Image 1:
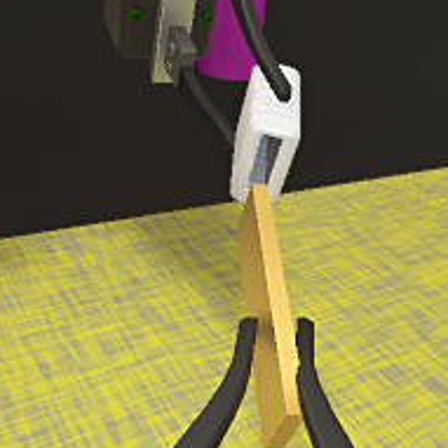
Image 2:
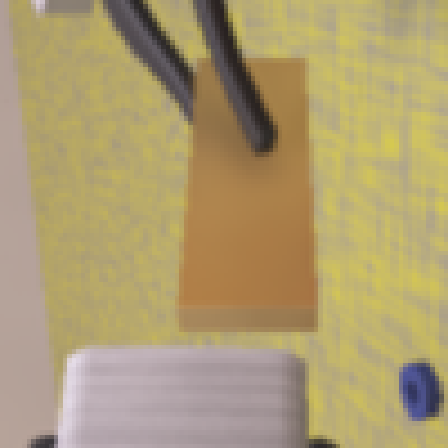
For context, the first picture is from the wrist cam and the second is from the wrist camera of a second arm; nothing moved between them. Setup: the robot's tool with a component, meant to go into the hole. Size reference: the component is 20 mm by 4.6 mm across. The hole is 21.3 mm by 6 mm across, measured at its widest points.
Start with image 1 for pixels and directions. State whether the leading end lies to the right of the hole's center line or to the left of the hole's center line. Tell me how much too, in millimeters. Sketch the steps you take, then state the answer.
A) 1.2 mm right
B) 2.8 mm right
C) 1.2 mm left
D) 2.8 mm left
Leading end at (251, 207), hole at (263, 166)
Gap along the axis ≈ 7.8 mm
Pushed straight in, it lands at (252, 189)
Its miss has a component of 9.5 px to the left
Scale that way ≈ 3.41 px/mm
Offset = 9.5 / 3.41 = 2.8 mm
So: D
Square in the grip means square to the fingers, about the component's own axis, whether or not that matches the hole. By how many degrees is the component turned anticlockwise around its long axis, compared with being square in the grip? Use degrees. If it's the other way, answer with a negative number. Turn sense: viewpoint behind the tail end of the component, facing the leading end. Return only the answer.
-18
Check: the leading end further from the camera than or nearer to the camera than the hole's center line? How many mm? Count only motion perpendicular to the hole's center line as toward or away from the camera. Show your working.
Image 1: leading end at (251, 207), hole at (263, 166)
Image 2: leading end at (247, 320), hole at (176, 368)
Let g be the gap along the axis, d the offset away from image 1's camera, and s the offset to the right in image 1
s ≈ -2.8 mm
In image 1 it looks 12.2 mm out along the axis: 0.66 g + 0.75 d + 0.01 s = 12.2
In image 2 it looks 9.7 mm across the axis (right is positive): 0.99 d - 0.11 s = 9.7
Solving: g = 7.7 mm, d = 9.5 mm
So: 9.5 mm further
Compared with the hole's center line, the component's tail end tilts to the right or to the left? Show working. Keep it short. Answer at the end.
Leading end at (251, 207)
50 mm back along its center line: (273, 359)
If it were straight, that would be at (241, 356)
The difference has a component of 32.8 px to the right
At about 4.15 px/mm, that's 32.8 / 4.15 = 7.9 mm
Its tail end leans asin(7.9 / 50) = 9° that way, so its leading end points to the left
So: right
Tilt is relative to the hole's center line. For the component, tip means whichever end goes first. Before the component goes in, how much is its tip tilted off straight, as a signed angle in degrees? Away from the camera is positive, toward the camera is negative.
-2°
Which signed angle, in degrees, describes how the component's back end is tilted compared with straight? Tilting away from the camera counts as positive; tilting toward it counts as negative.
+2°
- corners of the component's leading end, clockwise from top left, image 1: (251, 182), (267, 184), (250, 231), (235, 229)
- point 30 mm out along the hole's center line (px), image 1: (259, 244)
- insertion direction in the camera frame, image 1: [-0.01, -0.77, 0.63]
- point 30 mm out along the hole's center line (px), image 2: (185, 210)
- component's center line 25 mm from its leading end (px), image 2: (249, 213)
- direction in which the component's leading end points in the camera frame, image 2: [-0.02, 0.70, -0.71]
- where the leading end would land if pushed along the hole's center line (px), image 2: (247, 364)
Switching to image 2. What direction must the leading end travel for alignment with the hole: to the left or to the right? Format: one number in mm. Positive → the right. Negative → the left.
-9.7
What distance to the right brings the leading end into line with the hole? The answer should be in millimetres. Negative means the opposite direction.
-9.7
